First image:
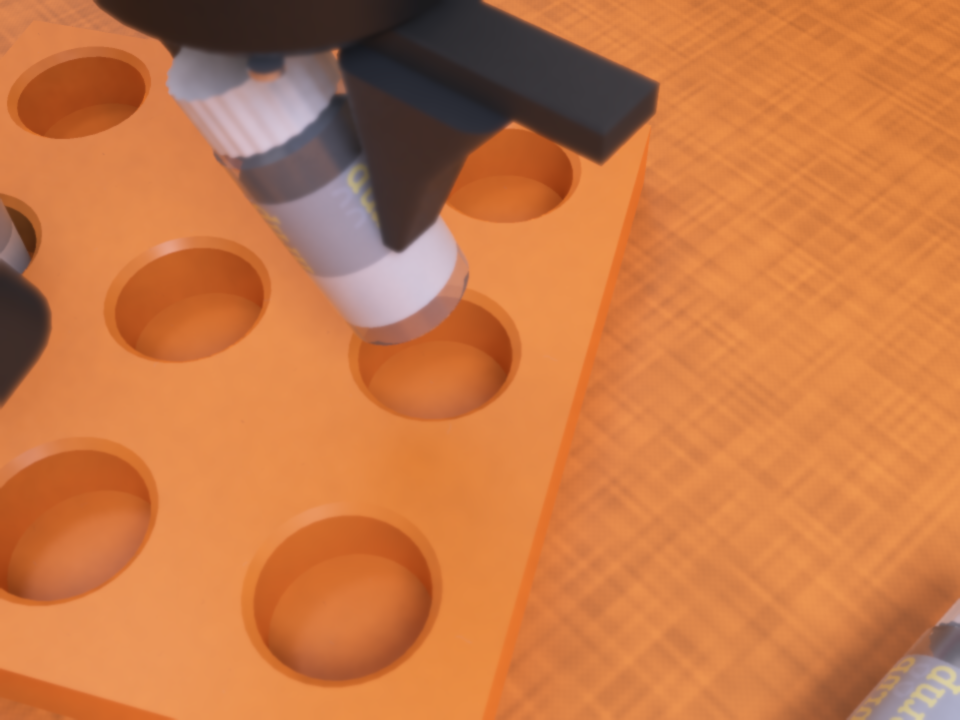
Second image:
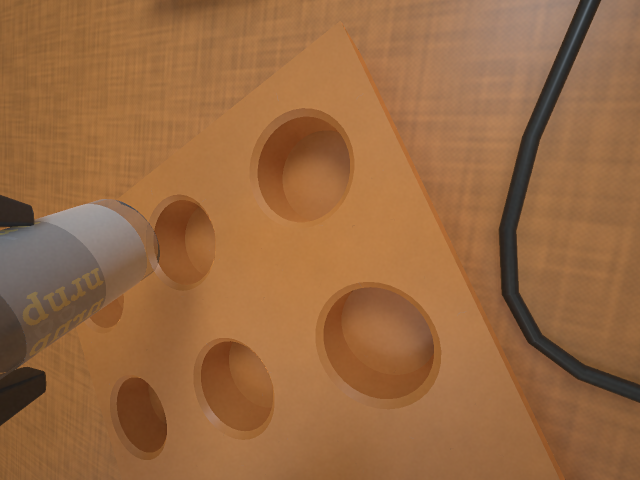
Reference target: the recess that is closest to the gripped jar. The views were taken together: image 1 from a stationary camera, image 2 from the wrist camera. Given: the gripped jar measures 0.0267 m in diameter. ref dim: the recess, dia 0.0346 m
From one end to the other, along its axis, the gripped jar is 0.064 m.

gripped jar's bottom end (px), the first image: (411, 297)
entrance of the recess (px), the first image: (434, 349)
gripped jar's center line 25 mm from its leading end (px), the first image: (351, 211)
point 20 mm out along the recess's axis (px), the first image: (429, 290)
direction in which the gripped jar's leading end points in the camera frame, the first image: [0.40, 0.59, 0.70]
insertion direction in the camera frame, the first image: [0.02, 0.60, 0.80]
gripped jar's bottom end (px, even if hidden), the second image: (124, 239)
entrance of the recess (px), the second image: (178, 242)
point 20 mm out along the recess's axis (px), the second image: (130, 246)
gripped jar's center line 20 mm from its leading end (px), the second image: (65, 268)
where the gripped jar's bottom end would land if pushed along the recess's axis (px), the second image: (193, 235)
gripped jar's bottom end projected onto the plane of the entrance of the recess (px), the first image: (420, 378)
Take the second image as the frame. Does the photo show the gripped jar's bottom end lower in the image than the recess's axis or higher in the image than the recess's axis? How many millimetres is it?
higher, 2.5 mm
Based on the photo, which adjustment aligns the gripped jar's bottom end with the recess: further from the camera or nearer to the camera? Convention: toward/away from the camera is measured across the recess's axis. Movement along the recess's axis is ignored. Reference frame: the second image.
further
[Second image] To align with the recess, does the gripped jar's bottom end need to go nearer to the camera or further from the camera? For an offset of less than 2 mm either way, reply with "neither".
further
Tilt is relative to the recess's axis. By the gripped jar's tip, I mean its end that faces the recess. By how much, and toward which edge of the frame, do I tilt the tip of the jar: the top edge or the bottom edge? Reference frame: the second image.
20° toward the bottom edge
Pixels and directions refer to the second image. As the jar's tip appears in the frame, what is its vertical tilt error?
Tip tilted up
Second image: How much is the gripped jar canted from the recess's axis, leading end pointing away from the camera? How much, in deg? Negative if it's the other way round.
12
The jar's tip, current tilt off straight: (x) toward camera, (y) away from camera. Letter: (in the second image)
y
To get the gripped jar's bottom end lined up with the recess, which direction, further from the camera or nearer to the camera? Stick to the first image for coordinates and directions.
further
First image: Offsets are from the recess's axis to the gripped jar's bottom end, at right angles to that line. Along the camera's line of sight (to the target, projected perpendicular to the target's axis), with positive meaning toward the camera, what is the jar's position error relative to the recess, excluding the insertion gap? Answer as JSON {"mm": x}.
{"mm": 7.6}
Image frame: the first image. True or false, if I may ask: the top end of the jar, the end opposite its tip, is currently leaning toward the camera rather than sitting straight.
False
